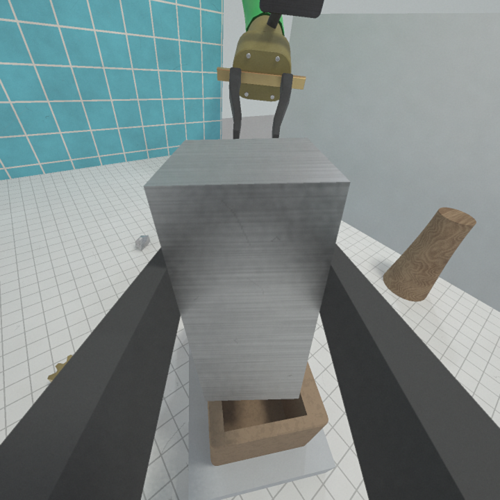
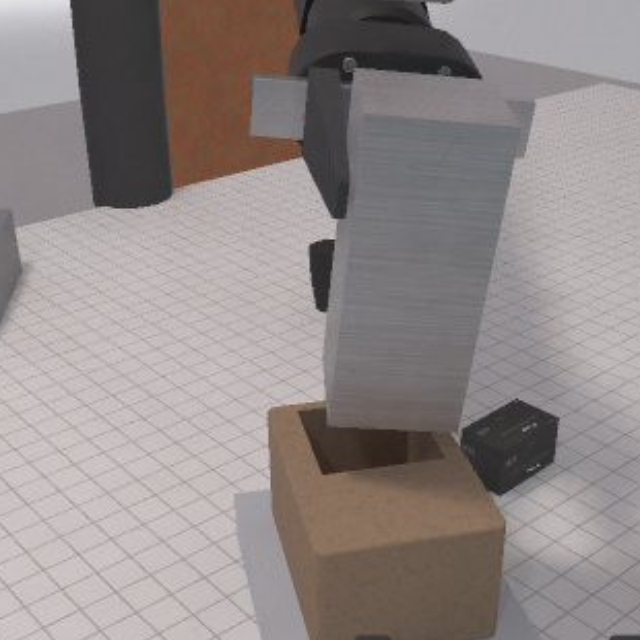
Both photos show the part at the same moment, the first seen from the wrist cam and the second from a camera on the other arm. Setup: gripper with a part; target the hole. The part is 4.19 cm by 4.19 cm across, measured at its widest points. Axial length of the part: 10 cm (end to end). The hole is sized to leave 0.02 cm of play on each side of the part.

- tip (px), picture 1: (251, 355)
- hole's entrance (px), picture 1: (258, 378)
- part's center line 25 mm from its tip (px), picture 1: (250, 325)
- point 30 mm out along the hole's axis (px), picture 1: (265, 352)
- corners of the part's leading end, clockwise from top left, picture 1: (214, 322), (285, 321), (298, 398), (205, 401)
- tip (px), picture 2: (387, 393)
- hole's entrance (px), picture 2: (368, 433)
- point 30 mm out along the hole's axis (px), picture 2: (369, 357)
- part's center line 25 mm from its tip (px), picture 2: (397, 328)
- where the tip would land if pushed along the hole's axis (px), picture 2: (386, 439)
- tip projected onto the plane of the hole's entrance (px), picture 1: (248, 370)
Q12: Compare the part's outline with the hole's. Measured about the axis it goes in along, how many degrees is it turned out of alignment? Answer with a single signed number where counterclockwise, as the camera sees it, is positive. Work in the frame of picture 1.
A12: -10 degrees
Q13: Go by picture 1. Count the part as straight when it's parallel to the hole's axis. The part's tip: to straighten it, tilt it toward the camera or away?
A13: Away, by 2°.
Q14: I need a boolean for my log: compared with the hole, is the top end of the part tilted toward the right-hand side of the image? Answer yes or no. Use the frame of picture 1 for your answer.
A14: no
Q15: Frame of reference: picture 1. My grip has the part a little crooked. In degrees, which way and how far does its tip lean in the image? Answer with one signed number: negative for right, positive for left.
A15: -7°
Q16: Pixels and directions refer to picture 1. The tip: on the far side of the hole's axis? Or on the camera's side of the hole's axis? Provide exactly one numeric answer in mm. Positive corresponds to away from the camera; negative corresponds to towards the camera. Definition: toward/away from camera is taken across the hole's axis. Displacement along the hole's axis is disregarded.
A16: 2.3
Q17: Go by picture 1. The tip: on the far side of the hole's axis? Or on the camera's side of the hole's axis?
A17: far side
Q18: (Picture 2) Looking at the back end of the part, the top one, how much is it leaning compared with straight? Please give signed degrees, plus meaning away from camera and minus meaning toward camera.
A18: -3°
